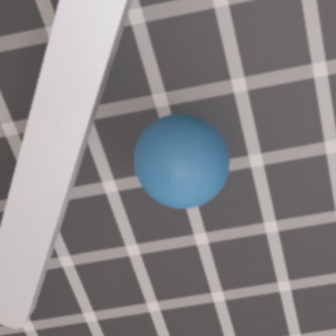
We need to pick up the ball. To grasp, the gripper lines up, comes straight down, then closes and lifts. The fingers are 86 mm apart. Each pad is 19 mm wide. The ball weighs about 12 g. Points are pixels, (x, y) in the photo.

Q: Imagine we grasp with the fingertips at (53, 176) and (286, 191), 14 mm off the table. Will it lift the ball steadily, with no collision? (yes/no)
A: yes
